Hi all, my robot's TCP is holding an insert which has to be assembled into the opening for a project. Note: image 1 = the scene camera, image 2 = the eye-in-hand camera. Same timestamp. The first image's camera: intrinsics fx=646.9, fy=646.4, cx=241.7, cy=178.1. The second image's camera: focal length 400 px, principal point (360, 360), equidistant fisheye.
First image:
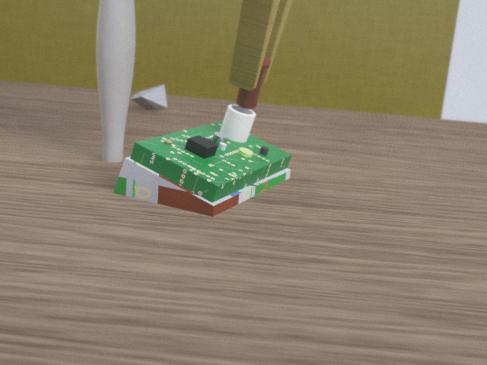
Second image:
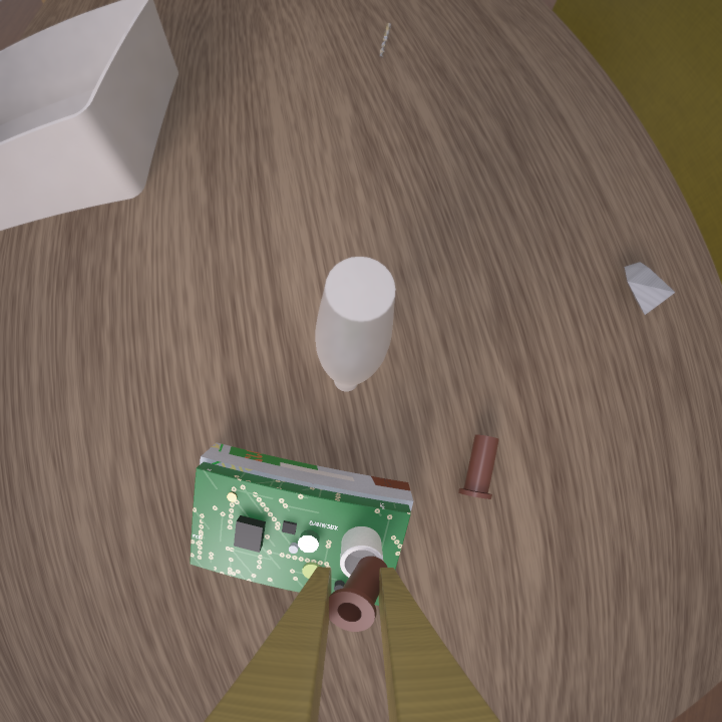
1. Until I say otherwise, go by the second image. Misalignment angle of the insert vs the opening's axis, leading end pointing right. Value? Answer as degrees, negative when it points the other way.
16.3
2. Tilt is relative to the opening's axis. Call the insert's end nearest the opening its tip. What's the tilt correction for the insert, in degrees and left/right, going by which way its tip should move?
16.3° left
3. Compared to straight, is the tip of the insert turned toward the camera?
No
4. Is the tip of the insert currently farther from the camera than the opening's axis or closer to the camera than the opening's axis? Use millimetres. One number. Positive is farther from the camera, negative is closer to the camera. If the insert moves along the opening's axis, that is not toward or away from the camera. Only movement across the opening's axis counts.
0.5
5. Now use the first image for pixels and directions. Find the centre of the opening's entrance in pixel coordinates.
(242, 109)
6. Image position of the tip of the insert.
(246, 103)
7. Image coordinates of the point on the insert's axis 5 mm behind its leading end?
(248, 95)
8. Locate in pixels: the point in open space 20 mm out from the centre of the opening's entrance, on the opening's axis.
(254, 73)
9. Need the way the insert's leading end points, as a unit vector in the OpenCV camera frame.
[-0.19, 0.78, 0.59]
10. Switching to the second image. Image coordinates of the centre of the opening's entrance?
(361, 564)
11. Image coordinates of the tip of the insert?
(372, 569)
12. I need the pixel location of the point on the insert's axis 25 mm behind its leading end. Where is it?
(350, 611)
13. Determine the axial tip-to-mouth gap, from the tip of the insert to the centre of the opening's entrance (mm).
3.1 mm
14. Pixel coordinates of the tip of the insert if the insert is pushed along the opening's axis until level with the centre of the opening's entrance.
(372, 564)
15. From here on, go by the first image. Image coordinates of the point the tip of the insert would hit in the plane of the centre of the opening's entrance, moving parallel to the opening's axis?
(244, 108)
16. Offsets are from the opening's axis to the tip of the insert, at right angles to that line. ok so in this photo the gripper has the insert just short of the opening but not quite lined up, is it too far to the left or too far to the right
too far to the right
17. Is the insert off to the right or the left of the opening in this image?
The right
